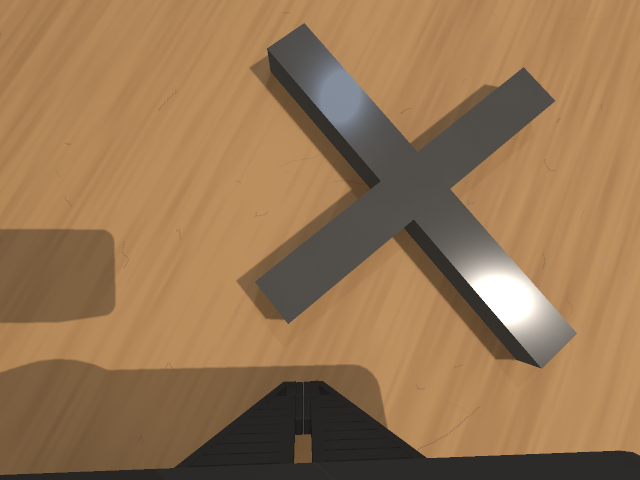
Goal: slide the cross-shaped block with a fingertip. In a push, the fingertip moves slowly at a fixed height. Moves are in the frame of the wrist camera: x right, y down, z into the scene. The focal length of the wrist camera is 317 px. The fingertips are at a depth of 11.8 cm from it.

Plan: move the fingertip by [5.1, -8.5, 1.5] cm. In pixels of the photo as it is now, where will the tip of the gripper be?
[425, 170]

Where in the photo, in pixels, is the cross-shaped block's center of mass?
[409, 190]

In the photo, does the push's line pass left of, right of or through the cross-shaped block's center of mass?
Through it

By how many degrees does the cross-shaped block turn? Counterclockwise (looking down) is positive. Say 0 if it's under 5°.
0

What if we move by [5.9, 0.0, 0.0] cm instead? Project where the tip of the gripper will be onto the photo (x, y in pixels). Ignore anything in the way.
[461, 388]

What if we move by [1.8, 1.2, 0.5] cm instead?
[350, 413]
